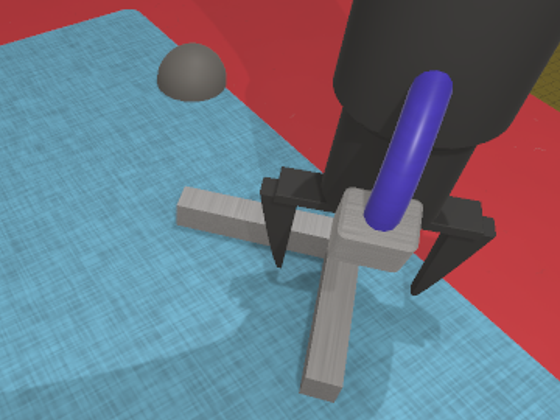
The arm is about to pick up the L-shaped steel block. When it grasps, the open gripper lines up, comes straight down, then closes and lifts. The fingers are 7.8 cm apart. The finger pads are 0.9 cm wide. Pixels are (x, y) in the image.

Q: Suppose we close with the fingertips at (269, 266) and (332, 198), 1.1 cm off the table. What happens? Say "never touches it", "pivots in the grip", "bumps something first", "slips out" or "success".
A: pivots in the grip
